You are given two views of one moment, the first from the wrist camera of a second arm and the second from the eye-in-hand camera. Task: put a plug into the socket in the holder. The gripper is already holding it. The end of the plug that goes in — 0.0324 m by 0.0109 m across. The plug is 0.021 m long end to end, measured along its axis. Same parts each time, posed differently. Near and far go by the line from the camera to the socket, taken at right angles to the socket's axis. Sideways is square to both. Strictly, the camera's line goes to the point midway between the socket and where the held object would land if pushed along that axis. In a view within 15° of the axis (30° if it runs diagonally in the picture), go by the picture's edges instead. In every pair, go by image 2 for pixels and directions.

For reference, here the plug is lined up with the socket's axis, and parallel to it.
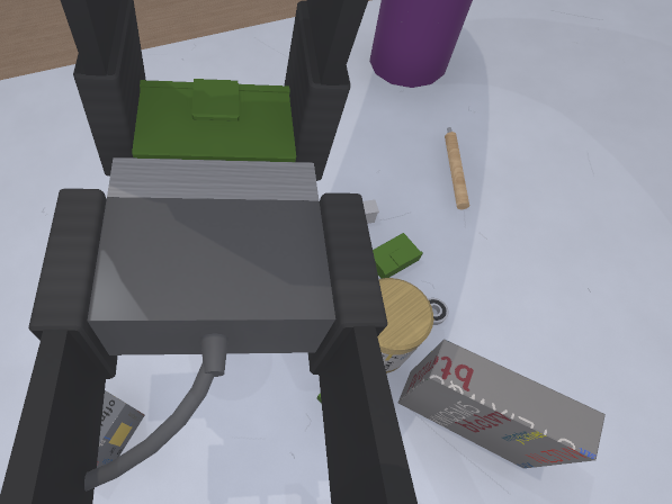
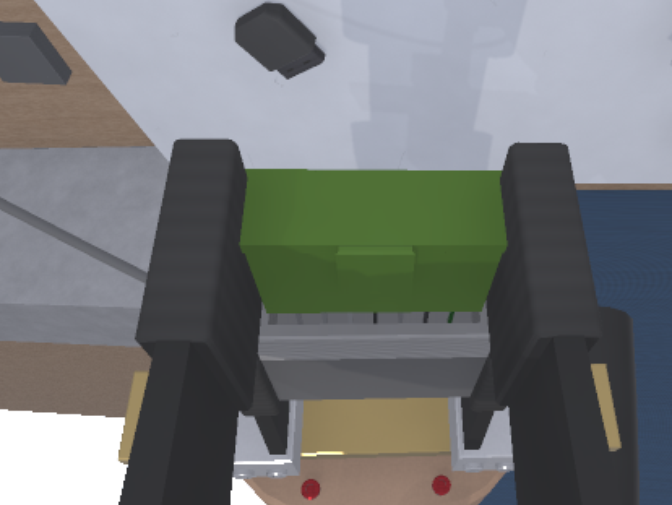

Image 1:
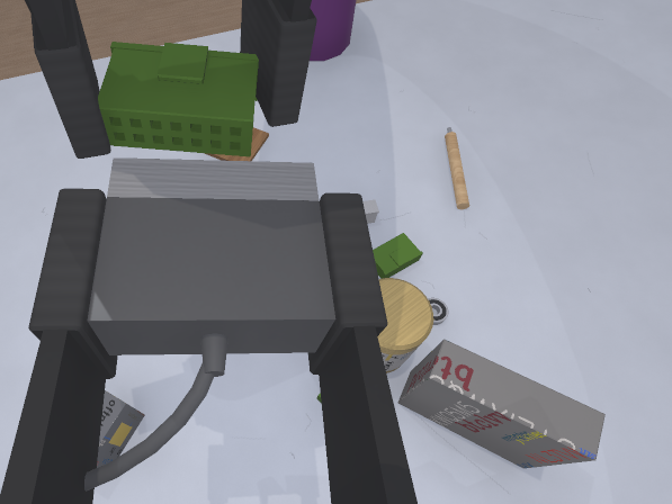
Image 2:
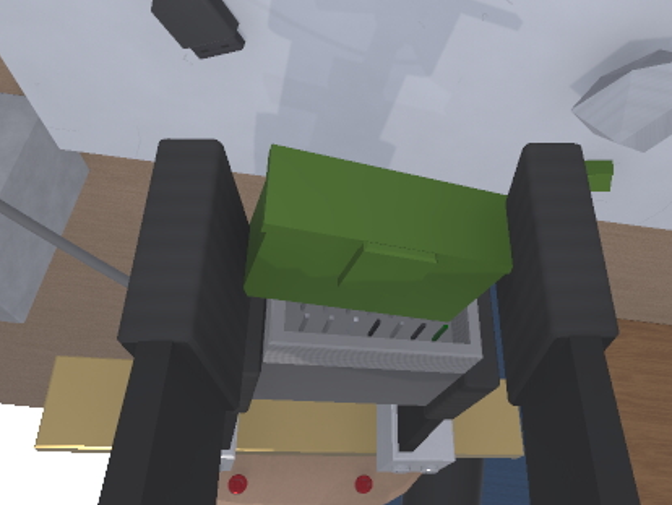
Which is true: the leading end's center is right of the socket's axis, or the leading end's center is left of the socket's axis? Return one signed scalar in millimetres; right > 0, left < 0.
-6.7

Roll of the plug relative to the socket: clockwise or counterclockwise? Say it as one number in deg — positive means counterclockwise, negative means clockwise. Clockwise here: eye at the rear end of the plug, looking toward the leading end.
-1

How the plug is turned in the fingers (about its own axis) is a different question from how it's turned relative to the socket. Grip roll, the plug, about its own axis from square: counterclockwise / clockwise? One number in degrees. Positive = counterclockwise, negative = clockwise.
0

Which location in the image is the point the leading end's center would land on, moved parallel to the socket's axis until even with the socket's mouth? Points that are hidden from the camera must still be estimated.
(334, 310)

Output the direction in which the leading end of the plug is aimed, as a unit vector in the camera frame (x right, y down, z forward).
[-0.40, 0.46, 0.80]
